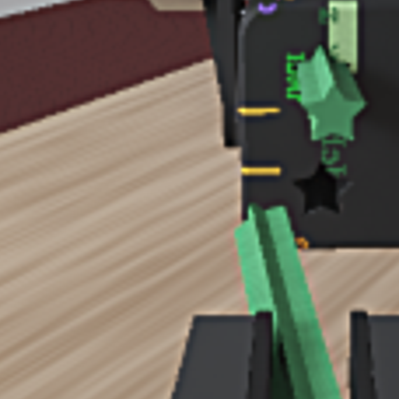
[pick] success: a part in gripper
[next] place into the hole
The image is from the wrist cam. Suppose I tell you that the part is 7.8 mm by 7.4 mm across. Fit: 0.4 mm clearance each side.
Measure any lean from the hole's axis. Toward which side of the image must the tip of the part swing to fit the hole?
Right
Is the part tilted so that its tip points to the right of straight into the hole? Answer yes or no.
no
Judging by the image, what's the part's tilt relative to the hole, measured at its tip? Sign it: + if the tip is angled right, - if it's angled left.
-6.5°
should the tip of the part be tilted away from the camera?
yes
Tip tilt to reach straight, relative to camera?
10.1° away from the camera.
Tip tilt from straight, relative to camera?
10.1° toward the camera.
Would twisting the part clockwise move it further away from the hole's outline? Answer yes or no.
No
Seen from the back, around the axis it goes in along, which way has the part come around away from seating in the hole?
Counterclockwise
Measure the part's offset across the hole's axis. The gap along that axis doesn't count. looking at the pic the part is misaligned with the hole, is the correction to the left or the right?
to the right
